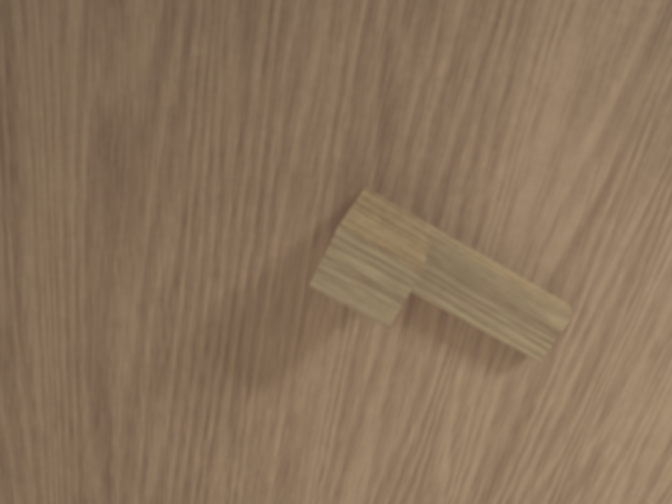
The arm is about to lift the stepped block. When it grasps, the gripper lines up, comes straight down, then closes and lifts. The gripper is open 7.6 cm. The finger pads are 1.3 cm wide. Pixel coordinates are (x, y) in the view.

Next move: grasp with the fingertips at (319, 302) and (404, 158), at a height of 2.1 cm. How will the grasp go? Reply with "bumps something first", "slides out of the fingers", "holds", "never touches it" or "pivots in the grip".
holds
